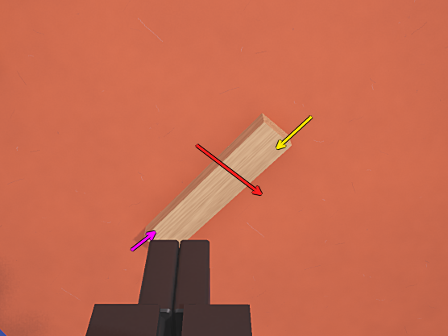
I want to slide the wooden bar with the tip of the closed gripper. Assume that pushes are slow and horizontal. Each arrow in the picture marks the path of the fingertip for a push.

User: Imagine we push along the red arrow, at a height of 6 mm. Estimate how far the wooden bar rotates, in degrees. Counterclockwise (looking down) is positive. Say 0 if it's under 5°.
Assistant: -45
